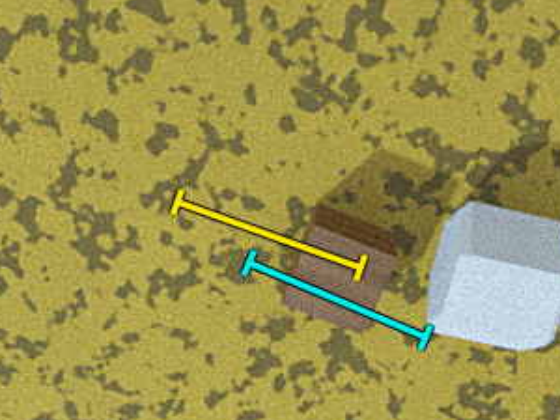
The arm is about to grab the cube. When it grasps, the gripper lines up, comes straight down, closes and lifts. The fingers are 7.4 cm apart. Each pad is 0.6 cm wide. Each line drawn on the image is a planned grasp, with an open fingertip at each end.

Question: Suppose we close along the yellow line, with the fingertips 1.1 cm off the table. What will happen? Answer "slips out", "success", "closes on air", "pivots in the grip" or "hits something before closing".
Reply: hits something before closing
